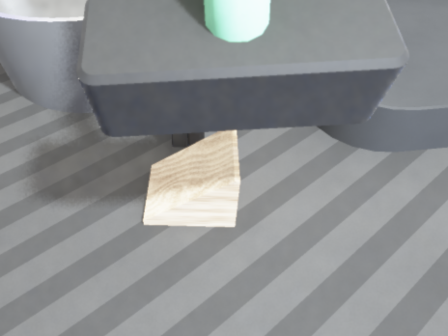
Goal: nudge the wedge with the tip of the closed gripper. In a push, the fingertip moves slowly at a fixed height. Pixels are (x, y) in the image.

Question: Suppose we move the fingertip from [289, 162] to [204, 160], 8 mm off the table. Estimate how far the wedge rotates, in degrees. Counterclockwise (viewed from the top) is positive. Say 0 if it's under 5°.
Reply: 36

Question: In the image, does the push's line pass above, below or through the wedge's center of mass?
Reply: Above it
